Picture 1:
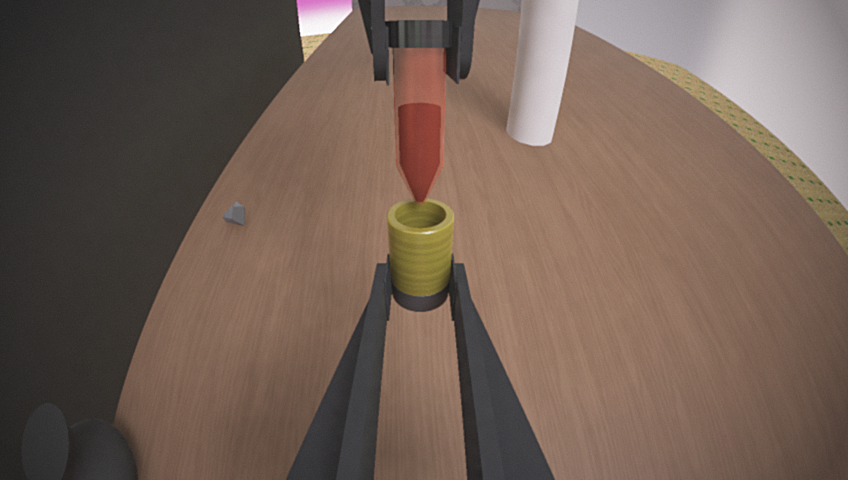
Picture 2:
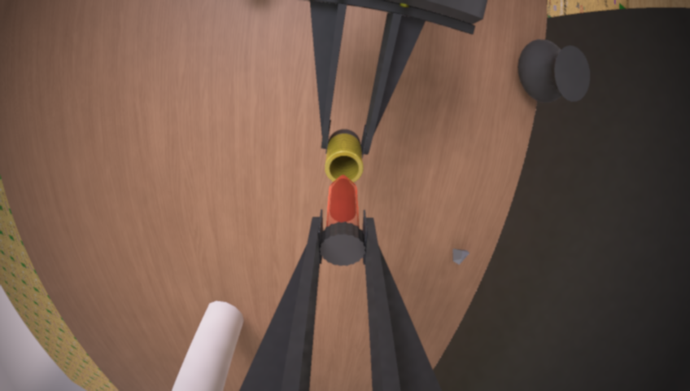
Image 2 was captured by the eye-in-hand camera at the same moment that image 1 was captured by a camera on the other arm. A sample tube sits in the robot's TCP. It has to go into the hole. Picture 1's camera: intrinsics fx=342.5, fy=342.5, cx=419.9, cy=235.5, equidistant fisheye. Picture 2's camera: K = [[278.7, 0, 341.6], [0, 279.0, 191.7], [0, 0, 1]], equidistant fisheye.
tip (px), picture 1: (419, 201)
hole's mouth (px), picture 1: (420, 213)
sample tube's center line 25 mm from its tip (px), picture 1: (419, 132)
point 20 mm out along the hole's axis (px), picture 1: (420, 157)
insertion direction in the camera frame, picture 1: [0.00, 0.82, 0.58]
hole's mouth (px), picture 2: (344, 168)
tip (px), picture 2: (343, 177)
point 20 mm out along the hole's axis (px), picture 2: (343, 187)
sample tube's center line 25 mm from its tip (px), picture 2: (342, 202)
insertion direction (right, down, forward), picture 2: [0.01, -0.55, 0.83]
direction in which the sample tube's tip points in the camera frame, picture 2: [0.01, -0.55, 0.83]
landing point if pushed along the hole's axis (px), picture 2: (343, 176)
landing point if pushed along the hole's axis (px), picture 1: (419, 206)
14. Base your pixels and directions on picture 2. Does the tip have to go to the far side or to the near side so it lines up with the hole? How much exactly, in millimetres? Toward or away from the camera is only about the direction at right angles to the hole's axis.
4.9 mm to the near side
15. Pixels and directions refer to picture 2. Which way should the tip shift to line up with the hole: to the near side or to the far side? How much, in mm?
4.9 mm to the near side
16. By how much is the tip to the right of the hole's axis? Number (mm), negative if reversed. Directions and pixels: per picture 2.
-0.5
